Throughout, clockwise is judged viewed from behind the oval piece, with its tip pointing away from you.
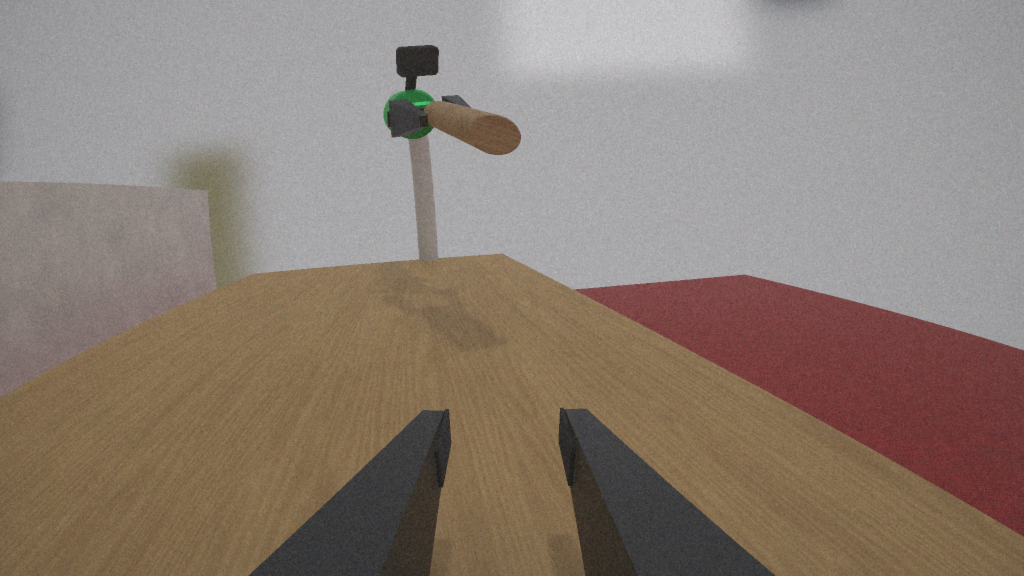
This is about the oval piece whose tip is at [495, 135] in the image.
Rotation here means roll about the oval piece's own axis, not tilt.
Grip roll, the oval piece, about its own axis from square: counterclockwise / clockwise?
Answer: counterclockwise

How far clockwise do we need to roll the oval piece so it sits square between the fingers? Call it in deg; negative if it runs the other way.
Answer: 19
